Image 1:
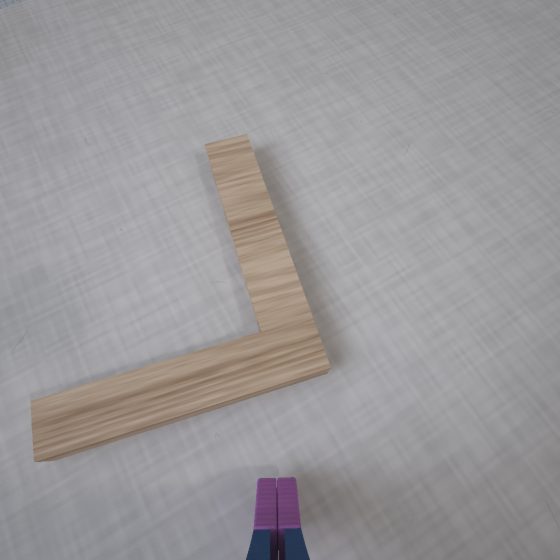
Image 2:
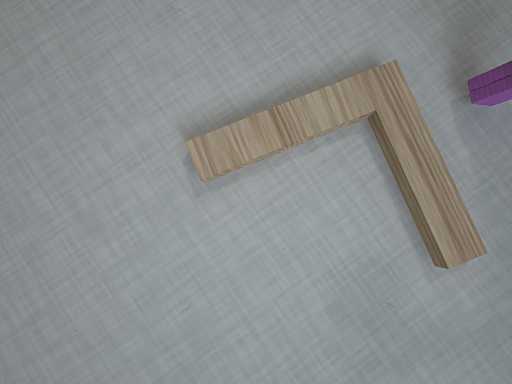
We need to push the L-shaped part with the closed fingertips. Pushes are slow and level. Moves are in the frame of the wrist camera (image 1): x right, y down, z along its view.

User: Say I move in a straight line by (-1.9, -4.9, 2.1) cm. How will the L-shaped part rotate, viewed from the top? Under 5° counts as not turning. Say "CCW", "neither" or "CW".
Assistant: neither
